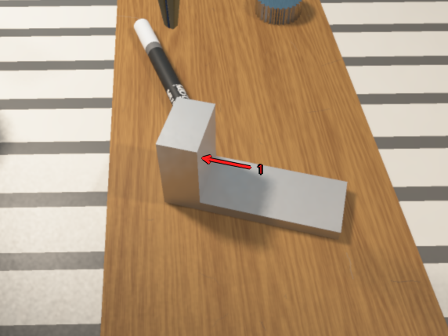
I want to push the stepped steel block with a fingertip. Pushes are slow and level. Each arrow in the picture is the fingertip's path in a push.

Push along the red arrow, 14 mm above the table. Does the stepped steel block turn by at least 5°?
Yes.
